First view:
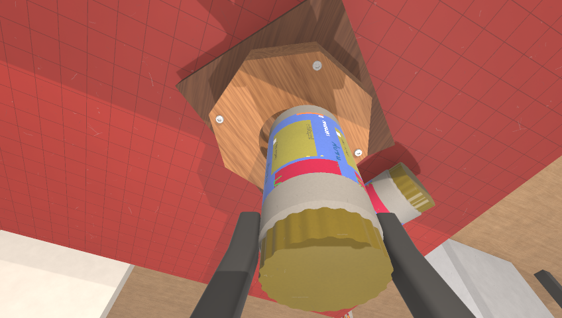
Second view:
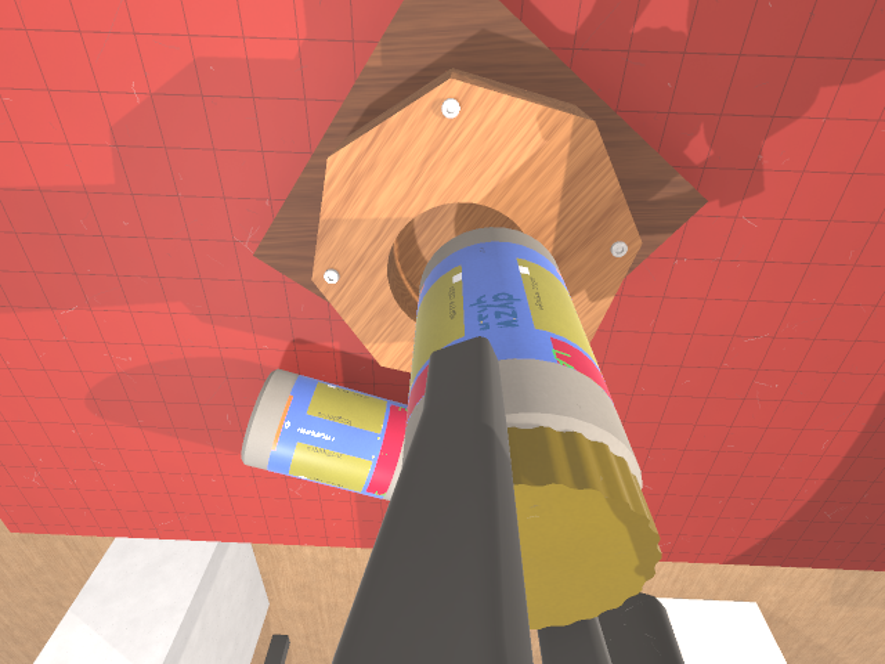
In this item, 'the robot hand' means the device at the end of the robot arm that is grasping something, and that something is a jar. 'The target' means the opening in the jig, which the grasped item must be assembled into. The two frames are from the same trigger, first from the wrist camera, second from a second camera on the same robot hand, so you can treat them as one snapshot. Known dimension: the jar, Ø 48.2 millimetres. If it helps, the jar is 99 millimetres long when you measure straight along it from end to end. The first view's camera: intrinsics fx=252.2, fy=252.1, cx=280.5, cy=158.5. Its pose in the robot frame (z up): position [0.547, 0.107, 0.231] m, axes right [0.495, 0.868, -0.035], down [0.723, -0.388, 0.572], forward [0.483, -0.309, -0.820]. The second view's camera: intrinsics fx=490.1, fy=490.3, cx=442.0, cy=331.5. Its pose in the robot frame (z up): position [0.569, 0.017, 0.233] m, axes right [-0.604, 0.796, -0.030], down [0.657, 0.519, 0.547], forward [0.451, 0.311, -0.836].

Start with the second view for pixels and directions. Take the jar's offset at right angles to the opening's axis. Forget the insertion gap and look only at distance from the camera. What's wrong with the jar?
Too far from the camera.
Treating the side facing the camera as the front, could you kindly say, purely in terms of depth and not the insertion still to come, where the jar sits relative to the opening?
Behind it
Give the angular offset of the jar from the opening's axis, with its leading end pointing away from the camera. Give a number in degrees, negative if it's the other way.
-1
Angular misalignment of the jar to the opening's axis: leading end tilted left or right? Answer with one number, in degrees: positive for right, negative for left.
-1
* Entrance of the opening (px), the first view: (295, 142)
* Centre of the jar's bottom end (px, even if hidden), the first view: (305, 137)
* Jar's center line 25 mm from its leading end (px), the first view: (307, 158)
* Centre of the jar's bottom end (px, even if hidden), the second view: (489, 291)
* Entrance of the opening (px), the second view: (460, 274)
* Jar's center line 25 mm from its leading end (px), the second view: (495, 332)
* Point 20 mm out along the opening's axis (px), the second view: (461, 302)
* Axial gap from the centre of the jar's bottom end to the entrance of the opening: 7.3 mm
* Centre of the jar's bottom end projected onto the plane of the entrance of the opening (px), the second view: (488, 281)
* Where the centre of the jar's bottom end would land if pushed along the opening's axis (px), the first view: (304, 132)
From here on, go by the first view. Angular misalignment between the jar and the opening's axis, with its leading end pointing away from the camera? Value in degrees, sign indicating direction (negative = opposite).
0
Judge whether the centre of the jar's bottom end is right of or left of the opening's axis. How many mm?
6.8 mm right
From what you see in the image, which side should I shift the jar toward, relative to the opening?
The left
